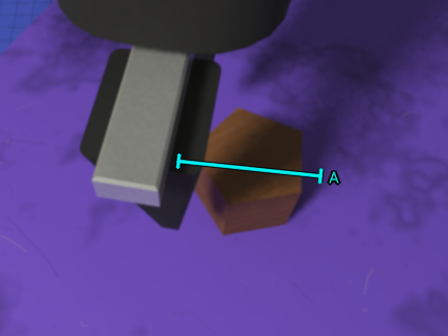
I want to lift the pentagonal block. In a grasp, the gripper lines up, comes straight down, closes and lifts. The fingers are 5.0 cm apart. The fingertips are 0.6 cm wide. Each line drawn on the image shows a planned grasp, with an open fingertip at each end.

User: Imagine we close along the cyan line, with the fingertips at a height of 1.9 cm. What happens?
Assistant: It's held firmly, and lifts cleanly.
